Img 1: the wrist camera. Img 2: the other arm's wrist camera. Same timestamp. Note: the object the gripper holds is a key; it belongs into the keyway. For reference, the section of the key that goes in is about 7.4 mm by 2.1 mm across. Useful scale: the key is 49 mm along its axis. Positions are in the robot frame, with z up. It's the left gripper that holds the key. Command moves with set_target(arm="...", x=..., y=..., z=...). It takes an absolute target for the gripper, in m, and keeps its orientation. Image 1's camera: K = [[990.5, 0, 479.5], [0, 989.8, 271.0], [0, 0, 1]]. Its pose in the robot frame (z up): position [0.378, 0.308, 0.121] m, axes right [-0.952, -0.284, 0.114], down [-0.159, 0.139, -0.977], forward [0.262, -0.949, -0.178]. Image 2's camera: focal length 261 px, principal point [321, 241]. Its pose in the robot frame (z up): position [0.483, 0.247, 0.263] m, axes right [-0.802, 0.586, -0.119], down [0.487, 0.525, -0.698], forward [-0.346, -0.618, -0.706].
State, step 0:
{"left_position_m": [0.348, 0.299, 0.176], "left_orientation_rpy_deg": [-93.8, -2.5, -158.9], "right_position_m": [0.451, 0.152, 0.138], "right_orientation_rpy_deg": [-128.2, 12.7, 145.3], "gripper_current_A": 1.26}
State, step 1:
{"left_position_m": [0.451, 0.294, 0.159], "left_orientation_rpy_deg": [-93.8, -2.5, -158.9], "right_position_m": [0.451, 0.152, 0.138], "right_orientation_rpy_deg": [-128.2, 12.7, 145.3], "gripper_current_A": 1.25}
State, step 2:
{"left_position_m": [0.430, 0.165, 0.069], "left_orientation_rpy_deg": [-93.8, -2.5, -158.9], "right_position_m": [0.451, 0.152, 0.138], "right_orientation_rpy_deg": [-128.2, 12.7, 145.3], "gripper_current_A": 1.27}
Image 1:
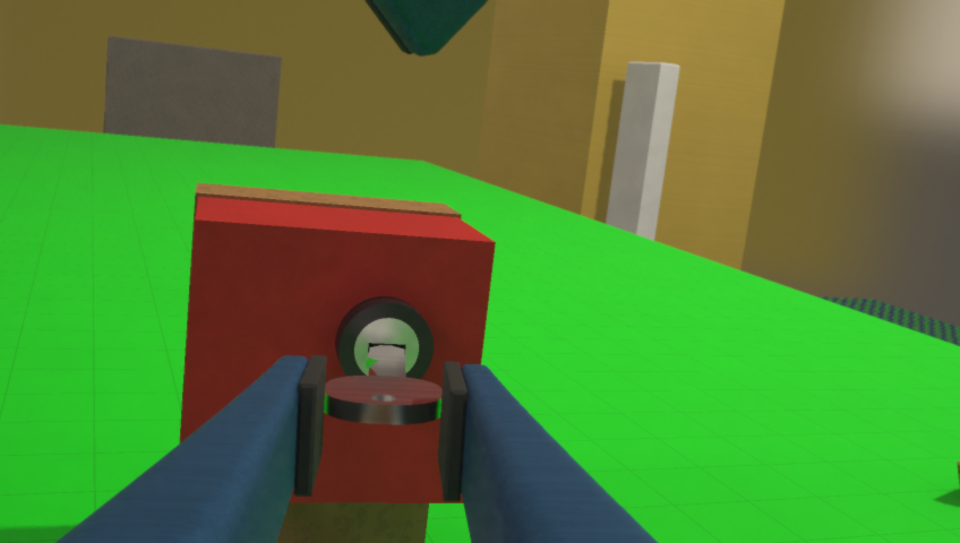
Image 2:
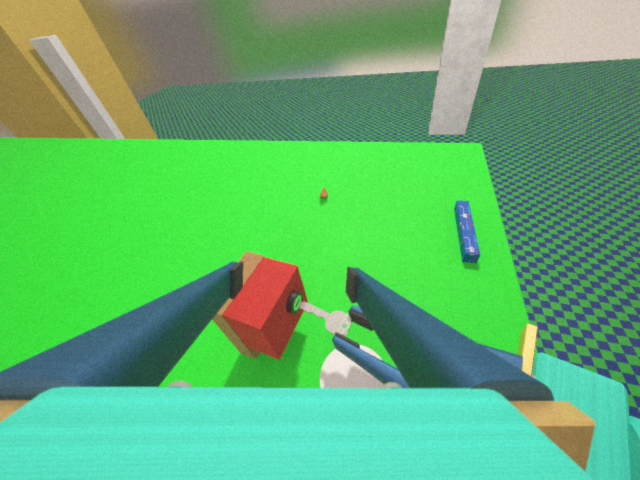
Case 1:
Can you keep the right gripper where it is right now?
set_target(arm="right", x=0.451, y=0.152, z=0.138)
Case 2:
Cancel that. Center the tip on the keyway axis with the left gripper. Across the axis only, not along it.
set_target(arm="left", x=0.429, y=0.165, z=0.068)
